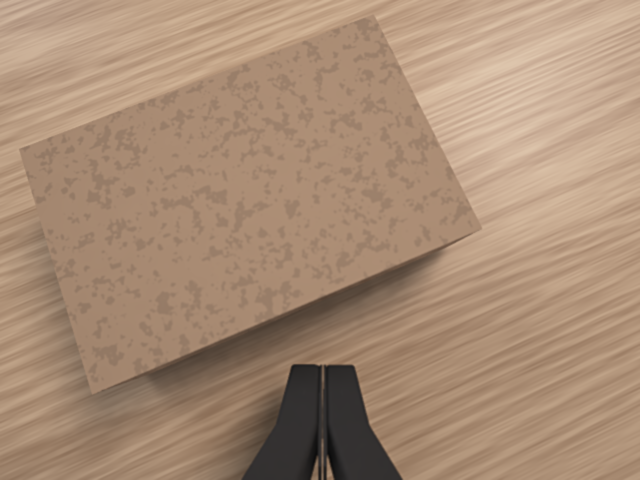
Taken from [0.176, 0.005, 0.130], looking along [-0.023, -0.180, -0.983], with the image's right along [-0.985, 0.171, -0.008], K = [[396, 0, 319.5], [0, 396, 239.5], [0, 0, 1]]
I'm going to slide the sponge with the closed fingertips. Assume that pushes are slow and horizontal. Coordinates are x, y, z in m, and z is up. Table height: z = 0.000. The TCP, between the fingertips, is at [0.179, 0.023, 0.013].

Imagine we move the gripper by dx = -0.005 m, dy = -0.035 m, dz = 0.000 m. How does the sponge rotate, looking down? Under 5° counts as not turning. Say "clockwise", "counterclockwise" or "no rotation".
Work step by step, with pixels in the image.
The push goes from [322, 379] to [318, 254].
In the image, it goes mostly up.
The center of mass is at [254, 203].
The push's line passes right of the center of mass.
Pushing up, right of the center of mass, turns it counterclockwise.
Answer: counterclockwise

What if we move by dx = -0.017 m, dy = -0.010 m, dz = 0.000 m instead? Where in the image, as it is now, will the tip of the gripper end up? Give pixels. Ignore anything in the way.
[374, 333]

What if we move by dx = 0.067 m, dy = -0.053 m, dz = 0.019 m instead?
[26, 224]

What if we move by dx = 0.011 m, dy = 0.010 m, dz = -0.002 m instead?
[289, 421]

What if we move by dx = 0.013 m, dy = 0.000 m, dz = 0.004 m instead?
[273, 391]

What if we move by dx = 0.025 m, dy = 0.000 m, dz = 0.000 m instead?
[233, 396]
